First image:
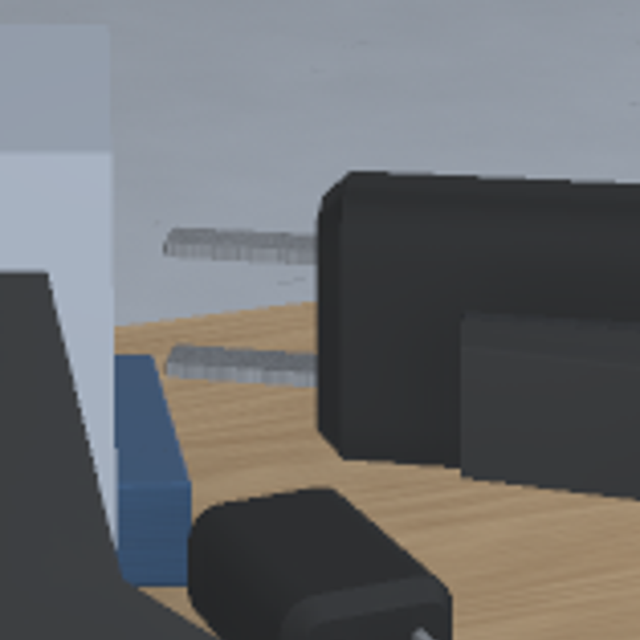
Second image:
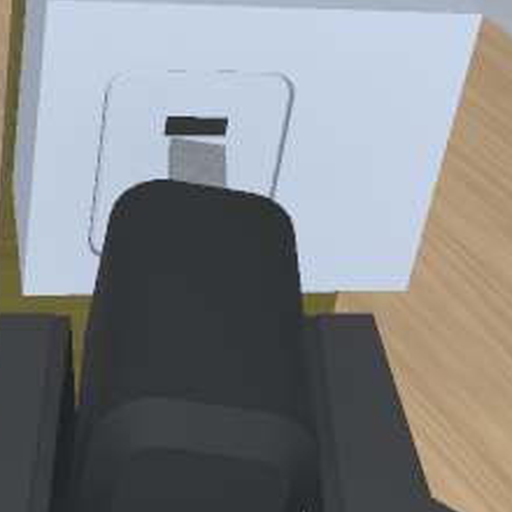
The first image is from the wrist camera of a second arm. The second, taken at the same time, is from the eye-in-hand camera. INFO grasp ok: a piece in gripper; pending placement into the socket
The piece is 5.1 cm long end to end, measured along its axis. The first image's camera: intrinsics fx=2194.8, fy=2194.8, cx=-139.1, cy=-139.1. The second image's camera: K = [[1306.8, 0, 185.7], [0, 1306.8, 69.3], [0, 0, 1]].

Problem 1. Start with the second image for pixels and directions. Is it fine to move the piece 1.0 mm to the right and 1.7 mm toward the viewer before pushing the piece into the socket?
No. That move goes the wrong way. Swing the piece's rear end 9 degrees to the right and 4 degrees away from the viewer, pivoting on its tip. Roll it 4 degrees anticlockwise, as seen from its rear end. Move the piece 1.0 mm to the right and 1.7 mm away from the viewer. Then slide it straight in.

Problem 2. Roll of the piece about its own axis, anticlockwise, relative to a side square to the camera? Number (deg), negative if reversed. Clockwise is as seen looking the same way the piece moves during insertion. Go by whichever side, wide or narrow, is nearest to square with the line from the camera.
-11

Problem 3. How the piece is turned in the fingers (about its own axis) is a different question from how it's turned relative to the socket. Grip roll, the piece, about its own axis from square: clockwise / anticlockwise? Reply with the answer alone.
clockwise
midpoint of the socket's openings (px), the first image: (112, 307)
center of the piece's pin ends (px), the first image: (167, 301)
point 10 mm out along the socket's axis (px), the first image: (208, 308)
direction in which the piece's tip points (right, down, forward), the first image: [-0.96, -0.01, 0.27]
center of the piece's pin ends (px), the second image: (186, 189)
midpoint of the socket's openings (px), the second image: (189, 169)
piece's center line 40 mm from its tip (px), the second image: (186, 445)
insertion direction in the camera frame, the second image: [-0.17, -0.52, 0.84]
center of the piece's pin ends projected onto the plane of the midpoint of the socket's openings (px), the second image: (178, 161)
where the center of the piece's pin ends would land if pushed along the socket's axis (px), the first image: (112, 300)

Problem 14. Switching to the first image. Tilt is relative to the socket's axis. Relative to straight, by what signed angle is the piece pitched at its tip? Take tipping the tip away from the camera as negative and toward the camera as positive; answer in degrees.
-9°

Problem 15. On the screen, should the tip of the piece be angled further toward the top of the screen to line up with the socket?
No

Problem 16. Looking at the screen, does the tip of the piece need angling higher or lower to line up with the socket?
Lower
